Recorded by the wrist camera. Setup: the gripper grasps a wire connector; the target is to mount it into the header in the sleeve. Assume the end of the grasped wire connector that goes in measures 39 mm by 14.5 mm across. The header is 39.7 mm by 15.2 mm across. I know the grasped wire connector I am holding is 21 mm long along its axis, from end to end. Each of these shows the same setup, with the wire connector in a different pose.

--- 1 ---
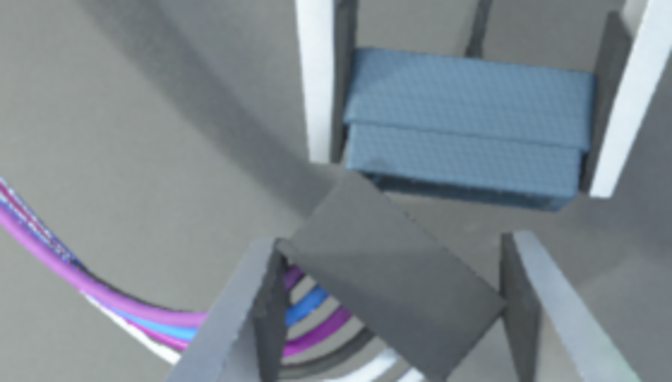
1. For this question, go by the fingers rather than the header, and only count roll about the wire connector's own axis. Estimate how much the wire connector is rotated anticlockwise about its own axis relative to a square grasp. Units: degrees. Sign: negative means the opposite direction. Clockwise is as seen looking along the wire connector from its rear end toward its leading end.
1

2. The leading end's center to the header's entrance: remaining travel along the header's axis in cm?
1.10 cm

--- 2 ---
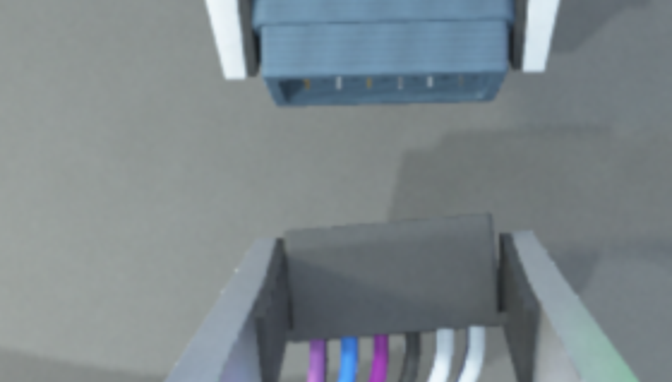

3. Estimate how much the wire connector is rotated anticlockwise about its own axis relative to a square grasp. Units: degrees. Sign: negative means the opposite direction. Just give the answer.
0

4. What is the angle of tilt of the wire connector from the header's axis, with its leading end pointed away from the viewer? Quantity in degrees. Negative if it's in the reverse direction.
1

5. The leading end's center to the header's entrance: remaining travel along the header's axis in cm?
2.63 cm

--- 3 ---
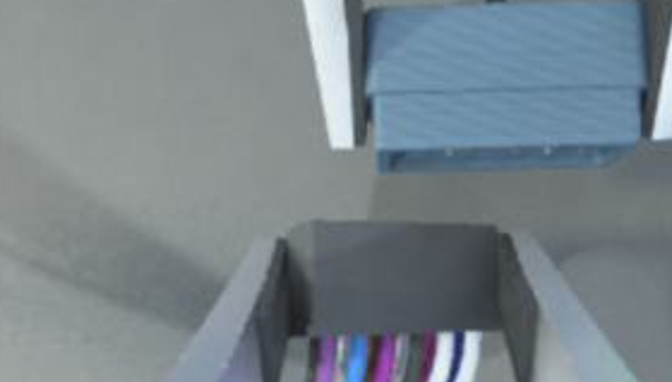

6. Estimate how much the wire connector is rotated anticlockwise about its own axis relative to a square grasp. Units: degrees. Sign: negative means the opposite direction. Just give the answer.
-24

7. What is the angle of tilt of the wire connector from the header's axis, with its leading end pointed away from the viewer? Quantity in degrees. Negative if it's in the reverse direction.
0

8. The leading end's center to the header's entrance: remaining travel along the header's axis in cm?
1.04 cm

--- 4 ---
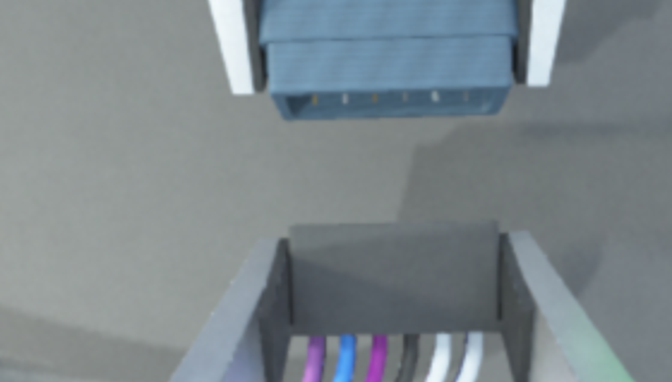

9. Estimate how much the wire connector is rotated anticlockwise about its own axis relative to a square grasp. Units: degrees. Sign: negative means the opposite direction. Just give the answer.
0

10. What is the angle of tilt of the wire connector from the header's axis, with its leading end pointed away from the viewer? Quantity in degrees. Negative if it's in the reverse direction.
0

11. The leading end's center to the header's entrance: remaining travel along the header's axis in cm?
2.41 cm

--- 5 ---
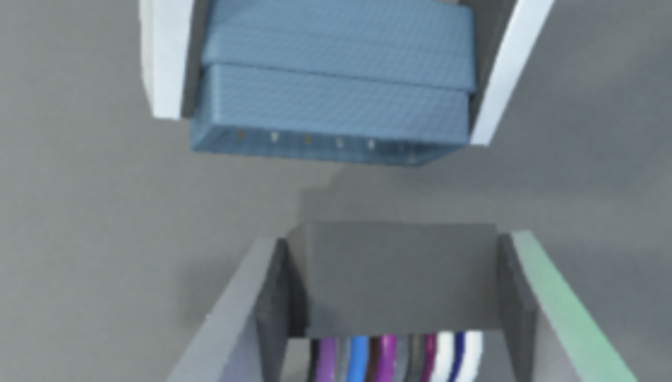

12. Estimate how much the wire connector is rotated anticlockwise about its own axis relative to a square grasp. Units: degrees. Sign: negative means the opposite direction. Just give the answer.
-23

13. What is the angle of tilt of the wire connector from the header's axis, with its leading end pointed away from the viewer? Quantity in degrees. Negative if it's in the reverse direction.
-1

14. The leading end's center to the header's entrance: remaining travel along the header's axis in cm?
1.18 cm

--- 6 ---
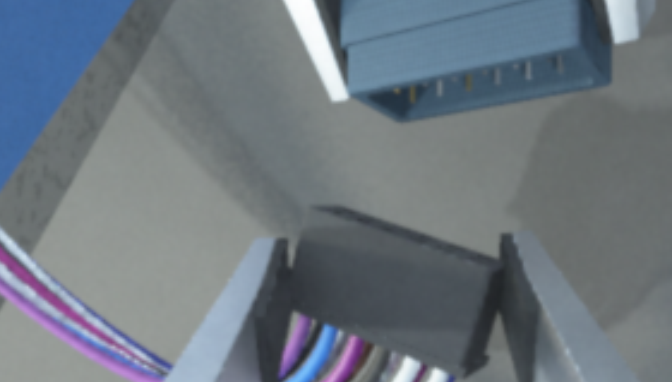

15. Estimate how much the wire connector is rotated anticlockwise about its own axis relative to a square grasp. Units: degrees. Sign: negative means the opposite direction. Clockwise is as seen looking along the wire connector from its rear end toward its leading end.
25

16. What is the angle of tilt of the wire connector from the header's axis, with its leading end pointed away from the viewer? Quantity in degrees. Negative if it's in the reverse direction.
-19

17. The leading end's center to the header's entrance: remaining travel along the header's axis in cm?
2.53 cm

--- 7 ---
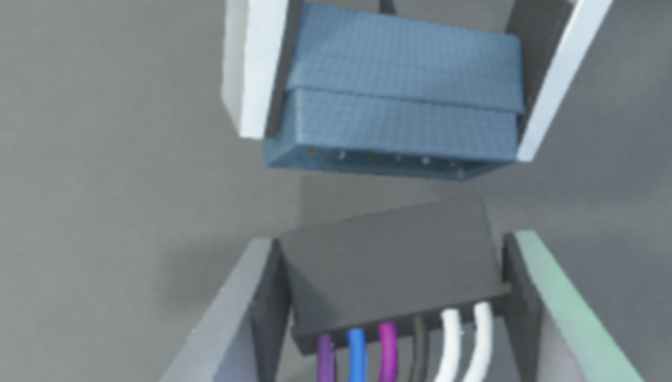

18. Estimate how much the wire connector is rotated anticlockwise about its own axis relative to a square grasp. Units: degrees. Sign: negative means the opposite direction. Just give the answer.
1

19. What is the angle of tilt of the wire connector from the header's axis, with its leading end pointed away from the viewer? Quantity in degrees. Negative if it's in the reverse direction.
15

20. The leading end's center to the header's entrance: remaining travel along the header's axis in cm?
1.11 cm

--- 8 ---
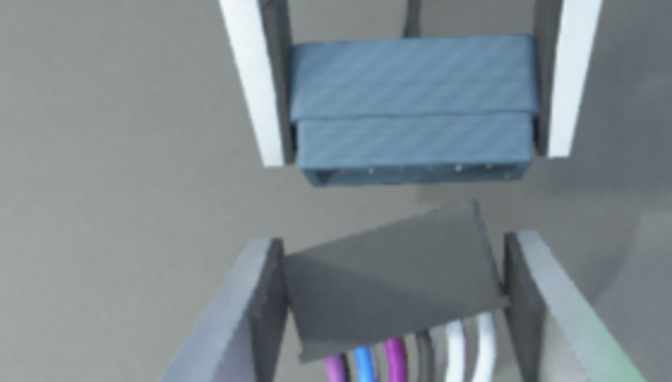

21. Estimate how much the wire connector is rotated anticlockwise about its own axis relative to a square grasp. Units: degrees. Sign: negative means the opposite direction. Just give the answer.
9

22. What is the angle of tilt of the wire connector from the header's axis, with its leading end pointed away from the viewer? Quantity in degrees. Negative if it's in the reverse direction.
-3

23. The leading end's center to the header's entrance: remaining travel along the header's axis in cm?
1.19 cm
